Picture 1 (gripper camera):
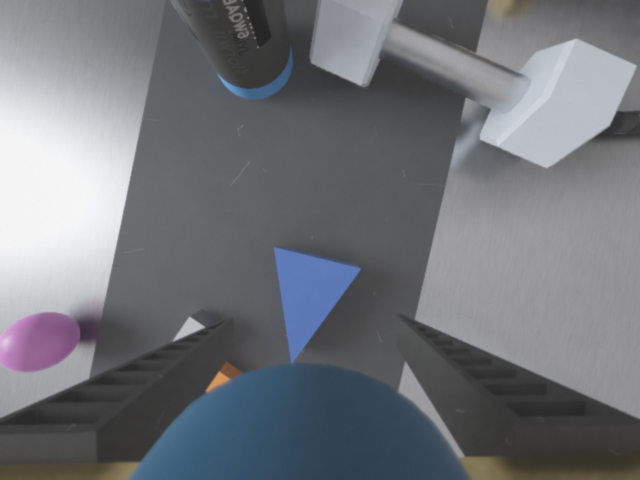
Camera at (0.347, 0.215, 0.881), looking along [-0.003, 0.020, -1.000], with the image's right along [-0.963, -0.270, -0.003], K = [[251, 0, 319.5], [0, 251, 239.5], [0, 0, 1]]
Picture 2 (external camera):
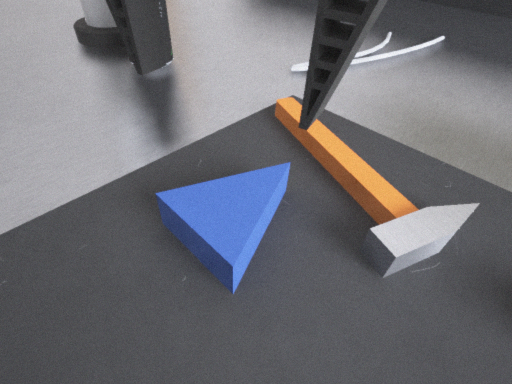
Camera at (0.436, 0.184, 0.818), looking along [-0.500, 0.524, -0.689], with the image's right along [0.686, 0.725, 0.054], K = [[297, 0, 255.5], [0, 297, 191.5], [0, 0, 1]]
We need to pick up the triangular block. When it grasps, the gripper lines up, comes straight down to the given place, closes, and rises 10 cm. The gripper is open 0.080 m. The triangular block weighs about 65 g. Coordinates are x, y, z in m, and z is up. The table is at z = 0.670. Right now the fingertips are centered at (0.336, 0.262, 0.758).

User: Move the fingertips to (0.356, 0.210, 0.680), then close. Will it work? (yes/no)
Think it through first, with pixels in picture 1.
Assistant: Open fingertips: (260, 225) and (360, 223)
Their height above the table: 0.010 m
Way in: clear.
Between the pads: nothing. They close 0.009 m to the side of it.
Answer: no
